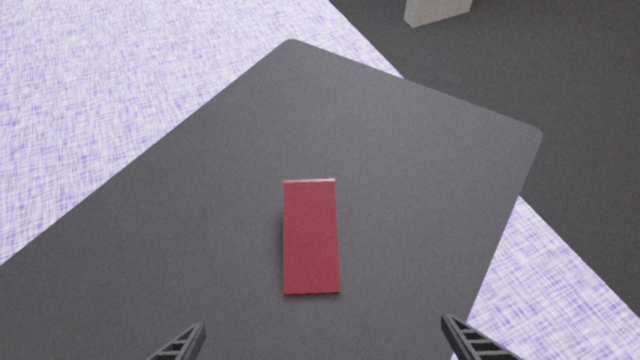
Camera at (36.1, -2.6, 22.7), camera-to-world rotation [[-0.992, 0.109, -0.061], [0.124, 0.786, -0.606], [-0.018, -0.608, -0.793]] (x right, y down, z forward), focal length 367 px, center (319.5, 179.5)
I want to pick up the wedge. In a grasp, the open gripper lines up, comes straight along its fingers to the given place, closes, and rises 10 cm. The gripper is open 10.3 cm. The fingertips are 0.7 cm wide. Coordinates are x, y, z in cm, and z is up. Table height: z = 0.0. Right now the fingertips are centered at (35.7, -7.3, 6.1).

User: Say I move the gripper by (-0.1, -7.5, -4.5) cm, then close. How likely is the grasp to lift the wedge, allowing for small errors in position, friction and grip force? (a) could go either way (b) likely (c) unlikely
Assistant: a

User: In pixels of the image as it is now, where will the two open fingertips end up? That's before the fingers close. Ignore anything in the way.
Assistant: (232, 232) and (388, 226)

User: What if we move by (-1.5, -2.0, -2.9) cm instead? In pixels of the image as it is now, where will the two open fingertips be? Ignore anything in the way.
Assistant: (251, 302) and (443, 295)
